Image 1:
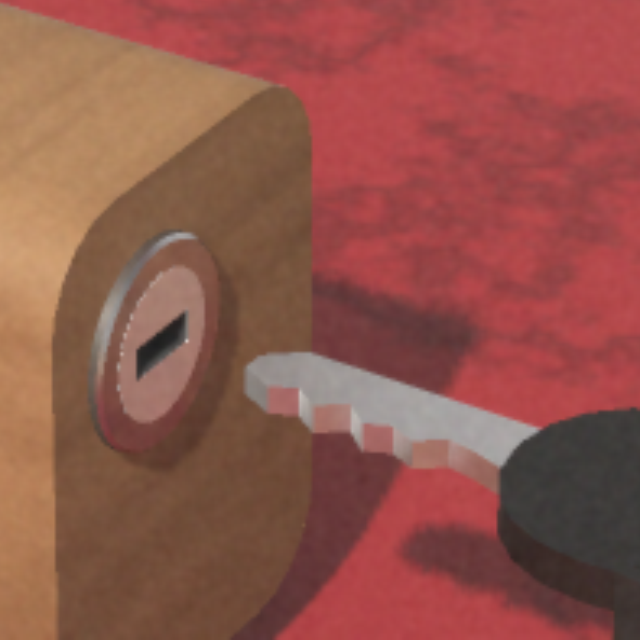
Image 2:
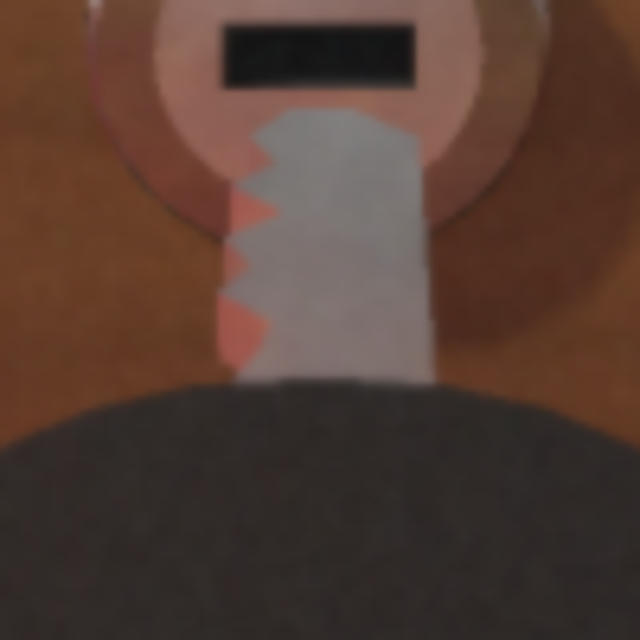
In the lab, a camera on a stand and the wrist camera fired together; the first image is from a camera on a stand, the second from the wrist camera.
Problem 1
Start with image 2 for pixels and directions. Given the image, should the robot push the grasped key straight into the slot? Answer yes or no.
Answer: Yes. It's lined up and straight, so guide it straight in.
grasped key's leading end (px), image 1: (253, 374)
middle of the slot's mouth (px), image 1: (161, 344)
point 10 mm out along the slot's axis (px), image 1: (265, 379)
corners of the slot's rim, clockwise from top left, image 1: (135, 349), (187, 308), (187, 340), (136, 381)
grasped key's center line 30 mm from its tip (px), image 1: (580, 484)
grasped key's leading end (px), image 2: (319, 138)
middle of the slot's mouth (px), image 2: (318, 55)
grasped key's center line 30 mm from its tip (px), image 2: (319, 504)
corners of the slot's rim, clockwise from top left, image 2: (220, 20), (416, 20), (415, 90), (221, 90)
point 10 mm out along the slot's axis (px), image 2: (318, 150)
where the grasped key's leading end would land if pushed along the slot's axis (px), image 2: (319, 55)
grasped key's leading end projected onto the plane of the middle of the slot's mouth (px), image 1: (162, 344)
